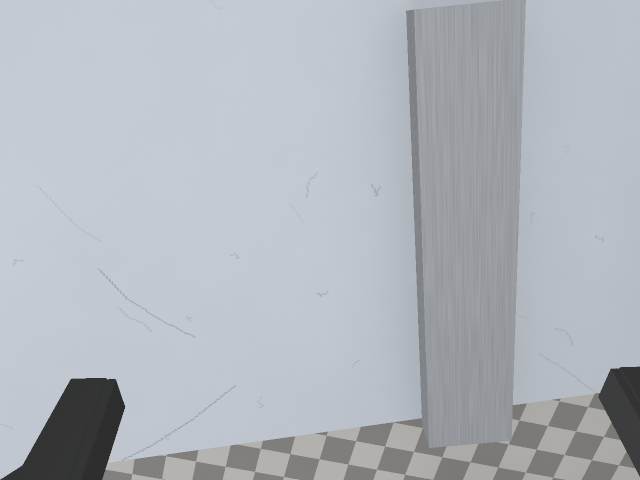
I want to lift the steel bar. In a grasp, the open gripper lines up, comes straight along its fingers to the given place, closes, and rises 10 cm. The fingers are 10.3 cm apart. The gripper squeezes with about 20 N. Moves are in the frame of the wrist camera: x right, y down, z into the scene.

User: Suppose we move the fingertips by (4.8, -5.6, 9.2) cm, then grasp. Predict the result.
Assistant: It swings in the fingers, since they grip too far from its center of mass.

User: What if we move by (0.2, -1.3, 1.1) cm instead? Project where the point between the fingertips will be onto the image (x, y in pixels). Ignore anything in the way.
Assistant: (367, 319)

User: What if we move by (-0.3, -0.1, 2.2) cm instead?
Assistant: (345, 360)

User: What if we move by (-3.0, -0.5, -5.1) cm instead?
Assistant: (147, 452)

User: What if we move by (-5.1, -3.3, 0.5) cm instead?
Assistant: (132, 233)

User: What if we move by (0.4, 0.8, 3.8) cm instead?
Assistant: (366, 380)

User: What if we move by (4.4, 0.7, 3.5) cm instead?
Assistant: (513, 380)

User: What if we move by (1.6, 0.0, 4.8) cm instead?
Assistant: (404, 344)
